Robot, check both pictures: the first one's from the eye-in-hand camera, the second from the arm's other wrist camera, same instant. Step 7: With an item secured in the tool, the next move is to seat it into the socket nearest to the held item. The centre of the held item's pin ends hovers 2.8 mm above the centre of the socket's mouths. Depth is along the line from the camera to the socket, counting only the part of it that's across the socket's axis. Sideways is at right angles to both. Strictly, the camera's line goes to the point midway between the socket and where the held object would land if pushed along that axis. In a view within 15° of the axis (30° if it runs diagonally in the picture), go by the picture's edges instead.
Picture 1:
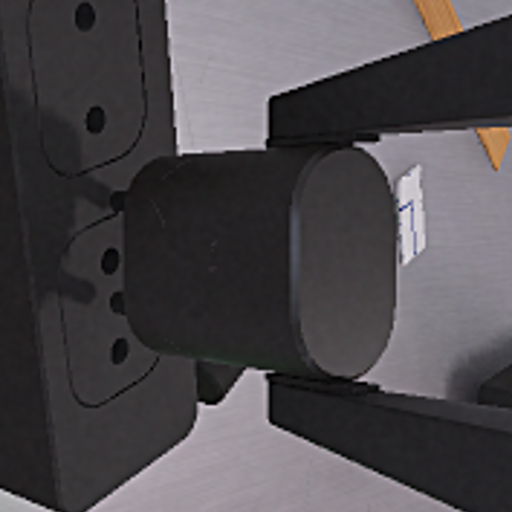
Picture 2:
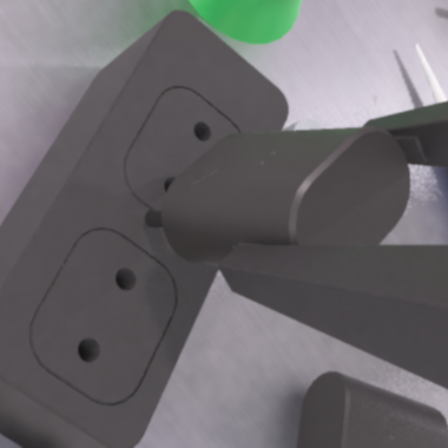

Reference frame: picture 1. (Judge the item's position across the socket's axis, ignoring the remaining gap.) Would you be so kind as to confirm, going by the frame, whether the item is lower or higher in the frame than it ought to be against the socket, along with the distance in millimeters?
Higher, 10 mm
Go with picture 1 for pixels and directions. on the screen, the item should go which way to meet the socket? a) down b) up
a
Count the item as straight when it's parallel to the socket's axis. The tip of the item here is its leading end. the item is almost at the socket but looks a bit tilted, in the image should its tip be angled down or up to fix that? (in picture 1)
its tip should be angled up.
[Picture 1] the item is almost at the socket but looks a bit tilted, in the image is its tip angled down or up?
its tip is angled down.
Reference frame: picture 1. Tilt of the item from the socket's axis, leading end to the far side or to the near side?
far side
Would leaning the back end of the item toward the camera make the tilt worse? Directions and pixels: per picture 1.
Yes
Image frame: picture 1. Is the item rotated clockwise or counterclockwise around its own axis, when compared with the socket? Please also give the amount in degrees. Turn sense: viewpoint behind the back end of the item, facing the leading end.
17 degrees clockwise
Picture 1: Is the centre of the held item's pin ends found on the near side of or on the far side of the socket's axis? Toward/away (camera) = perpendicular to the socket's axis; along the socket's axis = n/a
near side
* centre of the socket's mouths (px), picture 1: (115, 306)
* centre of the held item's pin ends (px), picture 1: (117, 252)
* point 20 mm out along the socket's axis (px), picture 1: (197, 327)
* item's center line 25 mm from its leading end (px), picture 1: (201, 256)
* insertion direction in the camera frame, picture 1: [-0.77, -0.14, 0.62]
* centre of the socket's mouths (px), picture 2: (188, 158)
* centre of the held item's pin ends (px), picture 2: (177, 194)
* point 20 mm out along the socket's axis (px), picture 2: (233, 133)
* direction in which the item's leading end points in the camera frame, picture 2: [-0.59, 0.00, 0.81]
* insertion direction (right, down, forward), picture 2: [-0.54, 0.29, 0.79]
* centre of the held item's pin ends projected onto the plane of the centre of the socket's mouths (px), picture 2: (171, 197)
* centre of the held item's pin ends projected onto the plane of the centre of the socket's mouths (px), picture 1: (106, 249)
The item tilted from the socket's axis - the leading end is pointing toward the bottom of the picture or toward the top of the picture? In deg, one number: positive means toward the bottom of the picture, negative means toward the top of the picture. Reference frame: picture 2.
-16
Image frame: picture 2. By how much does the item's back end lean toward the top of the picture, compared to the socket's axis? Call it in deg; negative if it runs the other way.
-16
